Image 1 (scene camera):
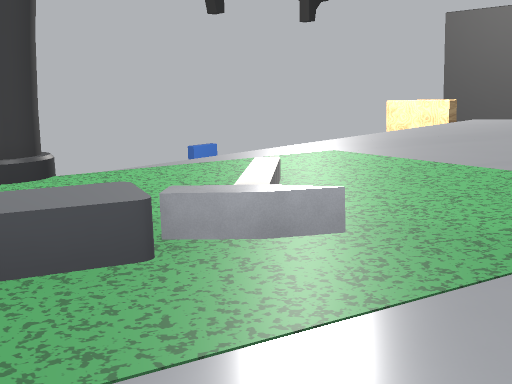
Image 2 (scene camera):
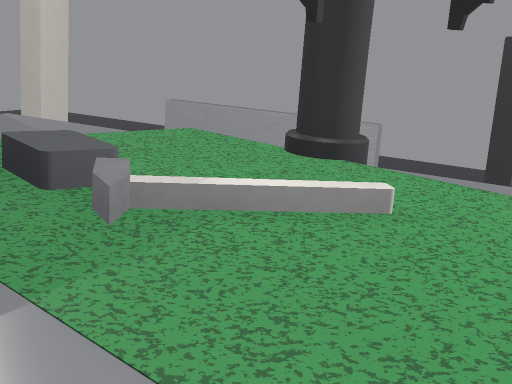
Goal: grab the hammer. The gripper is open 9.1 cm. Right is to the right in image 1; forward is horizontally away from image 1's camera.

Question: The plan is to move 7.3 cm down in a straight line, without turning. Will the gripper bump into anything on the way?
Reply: No
